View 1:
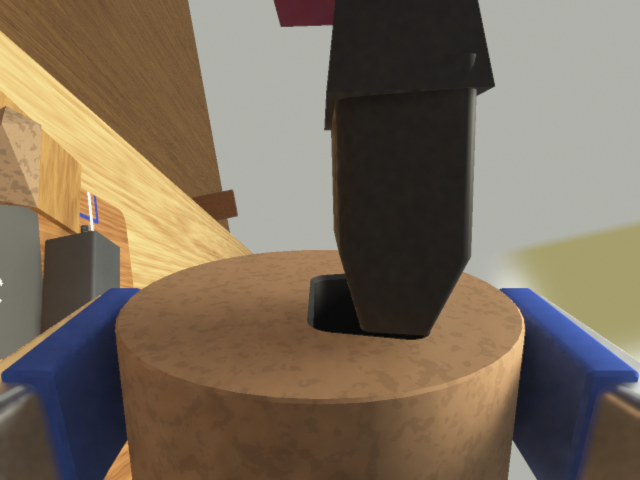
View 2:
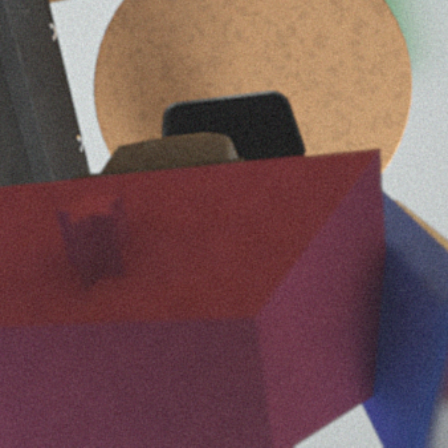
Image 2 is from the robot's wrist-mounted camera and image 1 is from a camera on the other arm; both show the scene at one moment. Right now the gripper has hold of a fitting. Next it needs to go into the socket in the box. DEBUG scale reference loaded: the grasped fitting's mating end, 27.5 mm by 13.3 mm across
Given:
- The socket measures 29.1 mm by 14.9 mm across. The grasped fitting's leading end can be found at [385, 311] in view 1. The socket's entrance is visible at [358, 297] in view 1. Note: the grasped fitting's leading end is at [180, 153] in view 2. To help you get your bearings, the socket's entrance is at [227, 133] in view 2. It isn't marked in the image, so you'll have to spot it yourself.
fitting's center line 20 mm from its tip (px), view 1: [385, 163]
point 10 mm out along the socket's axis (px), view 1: [360, 238]
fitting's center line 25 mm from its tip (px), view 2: [164, 206]
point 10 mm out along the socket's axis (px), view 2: [224, 152]
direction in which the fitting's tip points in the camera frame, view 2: [0.17, -0.31, 0.94]
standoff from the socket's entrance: 1.8 mm
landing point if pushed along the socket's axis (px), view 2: [181, 150]
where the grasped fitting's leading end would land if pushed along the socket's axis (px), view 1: [385, 323]
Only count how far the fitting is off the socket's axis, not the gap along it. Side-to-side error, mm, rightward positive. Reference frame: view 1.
4.1 mm
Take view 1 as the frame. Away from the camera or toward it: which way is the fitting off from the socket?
toward
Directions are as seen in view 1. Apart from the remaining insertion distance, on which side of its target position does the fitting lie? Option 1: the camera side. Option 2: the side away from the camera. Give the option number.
1
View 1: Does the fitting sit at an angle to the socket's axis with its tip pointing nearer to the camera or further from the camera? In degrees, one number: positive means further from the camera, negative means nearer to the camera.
-1.9
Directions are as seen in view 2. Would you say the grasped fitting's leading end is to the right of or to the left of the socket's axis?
left
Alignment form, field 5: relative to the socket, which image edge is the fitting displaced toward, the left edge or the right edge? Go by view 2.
Left edge
